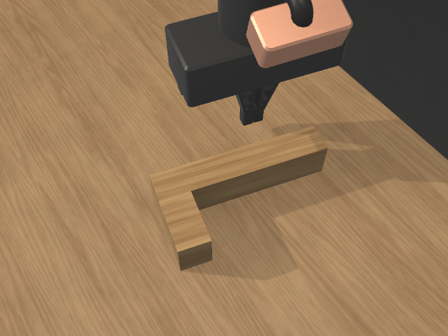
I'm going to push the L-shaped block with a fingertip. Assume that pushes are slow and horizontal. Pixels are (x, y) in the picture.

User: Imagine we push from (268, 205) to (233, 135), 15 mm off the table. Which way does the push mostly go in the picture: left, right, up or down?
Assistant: up

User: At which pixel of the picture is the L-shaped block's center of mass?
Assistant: (226, 186)

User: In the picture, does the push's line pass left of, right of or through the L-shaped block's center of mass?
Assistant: Right of it

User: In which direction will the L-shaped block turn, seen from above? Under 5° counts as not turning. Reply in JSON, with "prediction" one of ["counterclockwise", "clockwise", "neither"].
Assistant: {"prediction": "counterclockwise"}
